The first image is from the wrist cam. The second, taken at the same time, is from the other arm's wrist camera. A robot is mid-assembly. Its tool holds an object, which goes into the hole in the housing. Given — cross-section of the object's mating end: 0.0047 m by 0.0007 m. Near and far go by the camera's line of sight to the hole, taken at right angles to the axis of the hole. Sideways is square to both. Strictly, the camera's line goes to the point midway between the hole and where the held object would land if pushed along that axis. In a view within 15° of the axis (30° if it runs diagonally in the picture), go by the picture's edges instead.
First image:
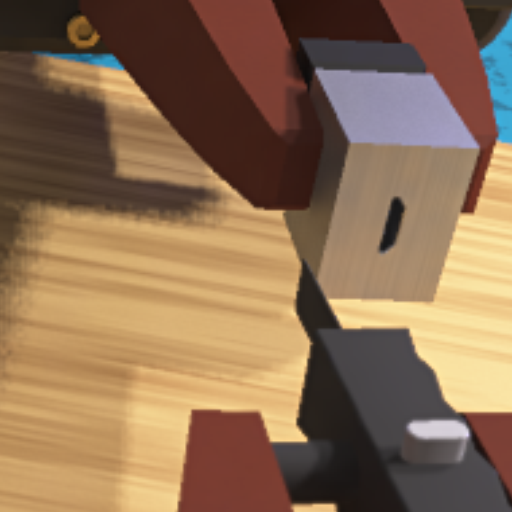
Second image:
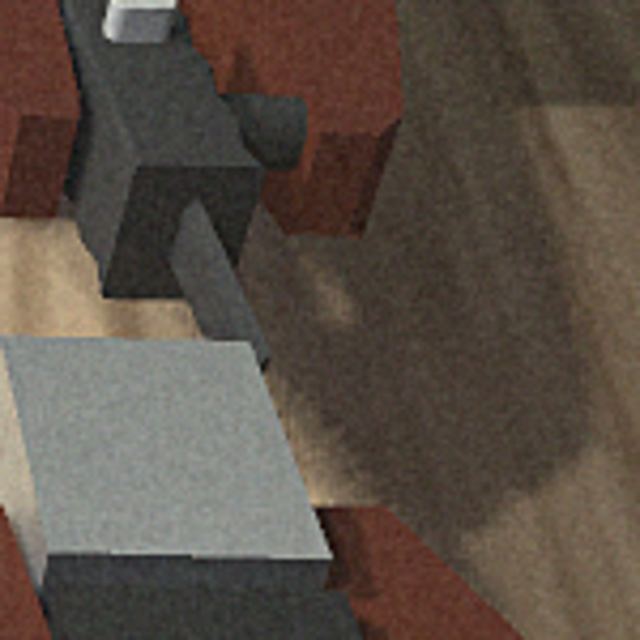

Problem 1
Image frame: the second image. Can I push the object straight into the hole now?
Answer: No. Swing the object's back end 2° to the right and 3° further from the camera, pivoting on its tip. Roll it 2° clockwise, as seen from its back end. Shift the object 7.9 mm to the left and 4.8 mm nearer to the camera. Then slide it straight in.
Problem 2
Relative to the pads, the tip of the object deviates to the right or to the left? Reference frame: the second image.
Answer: right
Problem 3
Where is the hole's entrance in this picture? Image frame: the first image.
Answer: (393, 226)
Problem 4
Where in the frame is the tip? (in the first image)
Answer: (302, 283)
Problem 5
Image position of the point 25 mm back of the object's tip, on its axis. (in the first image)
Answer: (399, 470)
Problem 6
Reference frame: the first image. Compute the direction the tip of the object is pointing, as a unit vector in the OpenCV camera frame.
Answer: [-0.07, -0.61, 0.79]
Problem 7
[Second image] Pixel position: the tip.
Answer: (252, 392)
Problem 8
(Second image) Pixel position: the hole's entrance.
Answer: (93, 473)
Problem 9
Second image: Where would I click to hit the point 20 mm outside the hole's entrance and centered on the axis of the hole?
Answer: (33, 244)
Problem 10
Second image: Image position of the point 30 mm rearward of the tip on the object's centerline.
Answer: (115, 85)
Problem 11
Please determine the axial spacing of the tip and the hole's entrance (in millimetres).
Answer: 8.4 mm
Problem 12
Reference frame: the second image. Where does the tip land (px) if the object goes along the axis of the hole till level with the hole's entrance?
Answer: (291, 497)
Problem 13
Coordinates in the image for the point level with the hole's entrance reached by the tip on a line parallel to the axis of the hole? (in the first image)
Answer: (284, 232)
